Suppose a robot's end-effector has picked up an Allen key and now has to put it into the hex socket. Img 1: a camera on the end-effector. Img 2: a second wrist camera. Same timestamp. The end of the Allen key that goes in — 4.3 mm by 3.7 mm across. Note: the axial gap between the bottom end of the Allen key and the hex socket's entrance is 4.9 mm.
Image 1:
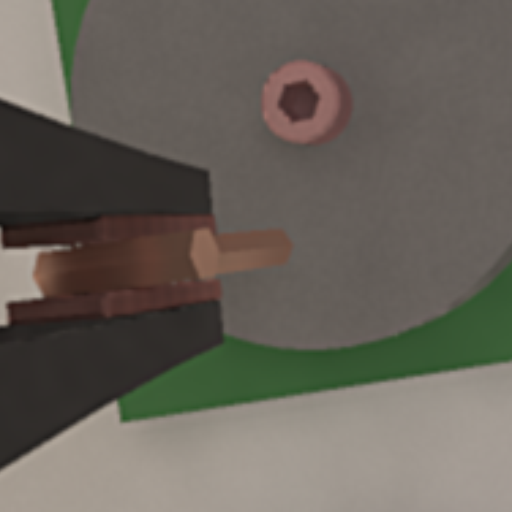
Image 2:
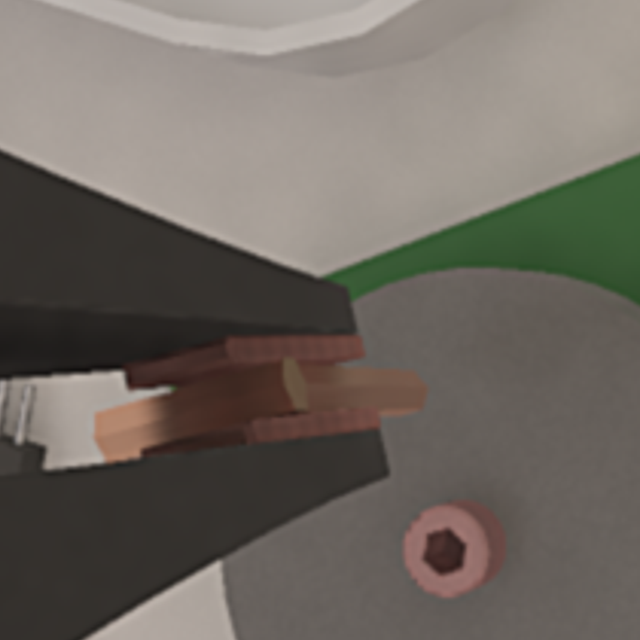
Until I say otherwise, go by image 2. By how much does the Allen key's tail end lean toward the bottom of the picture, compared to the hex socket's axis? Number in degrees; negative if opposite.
-1

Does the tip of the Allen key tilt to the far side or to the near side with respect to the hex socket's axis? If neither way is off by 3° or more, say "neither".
Far side

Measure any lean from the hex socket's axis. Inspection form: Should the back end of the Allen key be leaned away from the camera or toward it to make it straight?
The back end should be leaned 8° away from the camera.

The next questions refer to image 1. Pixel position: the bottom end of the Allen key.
[276, 247]

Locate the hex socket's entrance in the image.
[298, 101]

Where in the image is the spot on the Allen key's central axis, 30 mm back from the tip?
[107, 266]

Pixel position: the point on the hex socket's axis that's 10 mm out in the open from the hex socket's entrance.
[266, 93]

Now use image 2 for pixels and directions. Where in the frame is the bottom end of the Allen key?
[408, 392]

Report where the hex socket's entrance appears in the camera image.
[444, 552]

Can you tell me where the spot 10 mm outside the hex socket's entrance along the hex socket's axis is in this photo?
[401, 568]

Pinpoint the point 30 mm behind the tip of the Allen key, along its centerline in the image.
[292, 392]

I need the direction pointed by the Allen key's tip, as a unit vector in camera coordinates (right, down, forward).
[0.15, 0.04, 0.99]

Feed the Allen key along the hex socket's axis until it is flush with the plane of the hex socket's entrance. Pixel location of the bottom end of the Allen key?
[428, 390]

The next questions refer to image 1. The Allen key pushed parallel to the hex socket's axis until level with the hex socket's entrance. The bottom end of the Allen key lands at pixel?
[291, 246]

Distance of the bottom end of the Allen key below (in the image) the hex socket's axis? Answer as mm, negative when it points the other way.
15.5

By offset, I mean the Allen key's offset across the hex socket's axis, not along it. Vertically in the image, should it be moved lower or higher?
Higher
